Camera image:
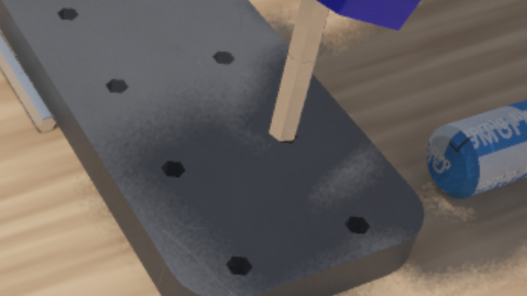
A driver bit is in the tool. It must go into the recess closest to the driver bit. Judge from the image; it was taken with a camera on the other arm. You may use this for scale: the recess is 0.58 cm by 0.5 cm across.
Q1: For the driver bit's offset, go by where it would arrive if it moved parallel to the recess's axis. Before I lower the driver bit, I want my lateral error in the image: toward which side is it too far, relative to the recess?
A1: The right.
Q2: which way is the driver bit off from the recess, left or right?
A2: right
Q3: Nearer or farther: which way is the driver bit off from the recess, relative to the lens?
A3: Farther
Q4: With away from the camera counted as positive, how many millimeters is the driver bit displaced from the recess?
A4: 1.9 mm
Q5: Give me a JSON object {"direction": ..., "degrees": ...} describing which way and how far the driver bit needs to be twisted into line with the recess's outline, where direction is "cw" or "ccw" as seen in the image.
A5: {"direction": "cw", "degrees": 15}
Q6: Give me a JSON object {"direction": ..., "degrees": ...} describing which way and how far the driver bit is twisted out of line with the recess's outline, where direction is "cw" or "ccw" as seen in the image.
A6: {"direction": "ccw", "degrees": 15}
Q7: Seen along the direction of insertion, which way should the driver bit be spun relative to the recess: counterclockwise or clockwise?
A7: It should be spun clockwise.
